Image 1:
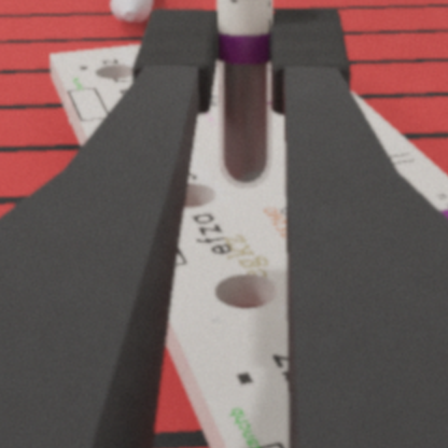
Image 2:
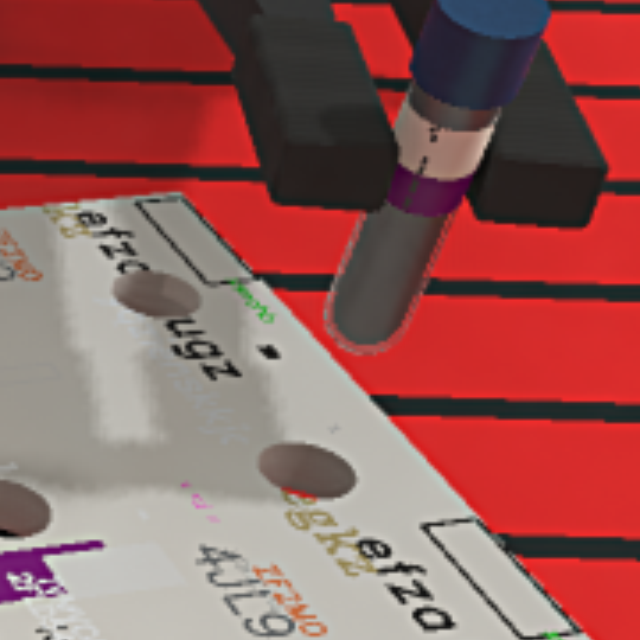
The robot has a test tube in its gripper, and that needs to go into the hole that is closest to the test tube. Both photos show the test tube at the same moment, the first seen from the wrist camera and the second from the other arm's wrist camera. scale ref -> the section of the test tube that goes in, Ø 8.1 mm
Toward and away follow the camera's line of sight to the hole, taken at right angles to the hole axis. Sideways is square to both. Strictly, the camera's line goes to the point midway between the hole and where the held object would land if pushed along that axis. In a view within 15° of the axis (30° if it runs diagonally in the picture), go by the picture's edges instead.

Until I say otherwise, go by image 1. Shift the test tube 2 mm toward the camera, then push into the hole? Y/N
No. Tilt the test tube's top 10° toward the camera, pivoting on its tip. Then make that move, and slide it straight in.
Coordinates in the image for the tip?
[245, 187]
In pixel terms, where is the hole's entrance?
[245, 290]
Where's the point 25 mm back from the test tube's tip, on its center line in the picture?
[245, 27]
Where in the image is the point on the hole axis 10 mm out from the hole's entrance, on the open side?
[245, 235]
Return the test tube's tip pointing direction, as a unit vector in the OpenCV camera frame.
[0.00, 0.99, 0.17]
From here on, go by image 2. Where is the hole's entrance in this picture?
[306, 470]
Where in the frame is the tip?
[355, 342]
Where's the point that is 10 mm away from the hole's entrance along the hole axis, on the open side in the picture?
[331, 390]
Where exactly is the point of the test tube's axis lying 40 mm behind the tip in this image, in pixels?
[489, 13]
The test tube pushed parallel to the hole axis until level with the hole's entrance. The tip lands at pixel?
[311, 482]
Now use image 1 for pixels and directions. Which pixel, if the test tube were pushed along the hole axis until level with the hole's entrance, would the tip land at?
[245, 283]
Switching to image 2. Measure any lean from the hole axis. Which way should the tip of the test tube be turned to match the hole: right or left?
Right
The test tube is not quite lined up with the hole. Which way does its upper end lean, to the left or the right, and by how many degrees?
To the right, 4°
